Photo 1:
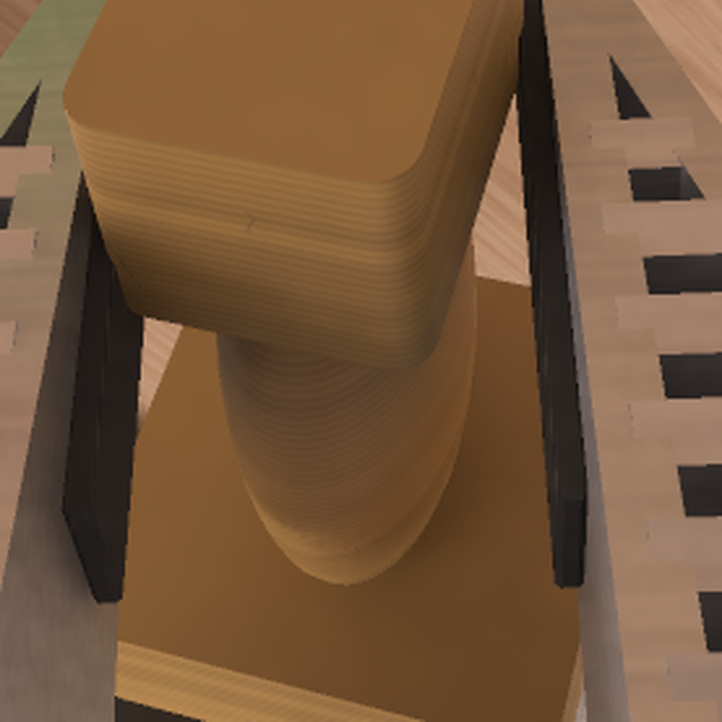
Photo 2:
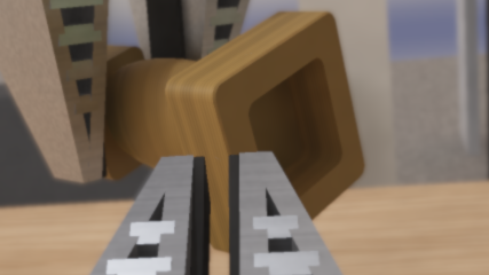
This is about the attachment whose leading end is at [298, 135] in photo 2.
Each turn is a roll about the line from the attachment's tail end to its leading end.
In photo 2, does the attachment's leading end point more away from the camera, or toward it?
Toward

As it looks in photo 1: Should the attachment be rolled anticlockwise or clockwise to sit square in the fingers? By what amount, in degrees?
Anticlockwise, 17 degrees

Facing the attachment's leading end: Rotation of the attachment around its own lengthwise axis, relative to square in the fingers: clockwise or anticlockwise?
Anticlockwise
